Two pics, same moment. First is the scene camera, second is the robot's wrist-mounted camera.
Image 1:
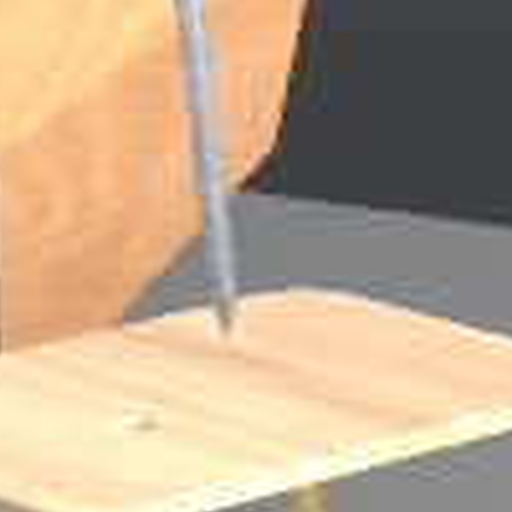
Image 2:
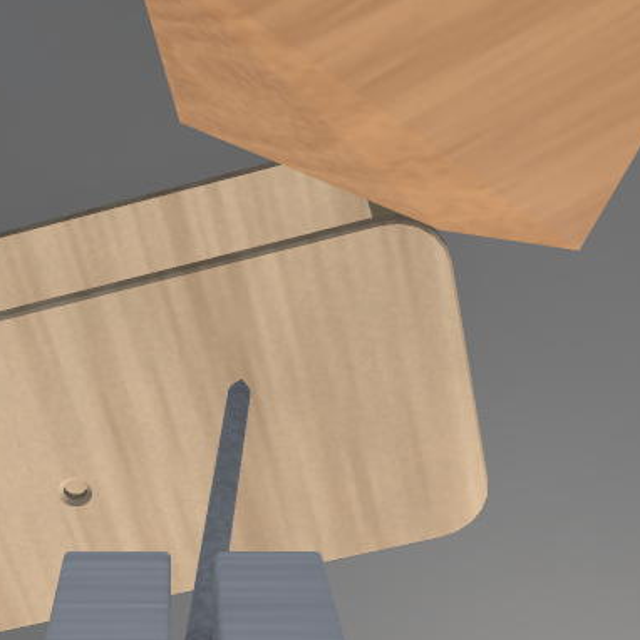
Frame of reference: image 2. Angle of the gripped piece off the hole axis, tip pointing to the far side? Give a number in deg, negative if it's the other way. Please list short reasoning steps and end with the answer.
If it were straight, the gripped piece would be seen about 29° from end-on
It's seen about 22° from end-on
Its rear end leans 29 - 22 = 7° to the near side, so its tip points to the far side
Final answer: 7
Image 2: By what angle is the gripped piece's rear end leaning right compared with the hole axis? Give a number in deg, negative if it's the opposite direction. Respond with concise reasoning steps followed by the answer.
Tip at (241, 380)
50 mm back along its center line: (212, 566)
If it were straight, that would be at (262, 616)
The difference has a component of 52.1 px left
At about 9.91 px/mm, that's 52.1 / 9.91 = 5.3 mm
Its rear end leans asin(5.3 / 50) = 6° that way, so its tip points right
Final answer: -6
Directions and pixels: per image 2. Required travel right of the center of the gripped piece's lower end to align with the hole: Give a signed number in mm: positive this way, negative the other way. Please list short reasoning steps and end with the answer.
Tip at (241, 380), hole at (75, 492)
Gap along the axis ≈ 2.1 mm
Pushed straight in, it lands at (240, 372)
Its miss has a component of 163.9 px right
Scale that way ≈ 7.39 px/mm
Offset = 163.9 / 7.39 = 22.2 mm
Final answer: -22.2
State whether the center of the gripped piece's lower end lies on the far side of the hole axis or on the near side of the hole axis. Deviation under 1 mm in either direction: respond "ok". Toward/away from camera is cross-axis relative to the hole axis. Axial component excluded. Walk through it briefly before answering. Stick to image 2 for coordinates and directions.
Image 2: tip at (241, 380), hole at (75, 492)
Image 1: tip at (228, 335), hole at (132, 423)
Let g be the gap along the axis, d the offset away from image 2's camera, and s the offset to the right in image 2
s ≈ 22.2 mm
In image 2 it looks -16.6 mm out along the axis: 0.55 g + 0.83 d - 0.09 s = -16.6
In image 1 it looks 9.6 mm out along the axis: 0.96 g - 0.24 d + 0.14 s = 9.6
Solving: g = 2.0 mm, d = -18.9 mm
Final answer: Near side
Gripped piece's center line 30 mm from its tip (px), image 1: (194, 53)
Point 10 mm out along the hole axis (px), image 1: (135, 327)
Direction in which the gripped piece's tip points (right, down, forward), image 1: [0.12, 0.93, 0.34]
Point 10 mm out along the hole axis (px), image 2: (71, 533)
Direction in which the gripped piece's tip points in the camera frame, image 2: [0.10, -0.49, 0.87]
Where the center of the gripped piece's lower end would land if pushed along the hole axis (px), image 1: (227, 354)
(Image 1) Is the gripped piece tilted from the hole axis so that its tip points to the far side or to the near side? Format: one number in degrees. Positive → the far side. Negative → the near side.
-3
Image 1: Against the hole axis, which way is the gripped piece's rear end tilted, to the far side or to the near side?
Far side
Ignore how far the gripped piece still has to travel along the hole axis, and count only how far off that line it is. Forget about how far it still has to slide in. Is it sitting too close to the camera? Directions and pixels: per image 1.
No
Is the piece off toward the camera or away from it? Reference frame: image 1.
away
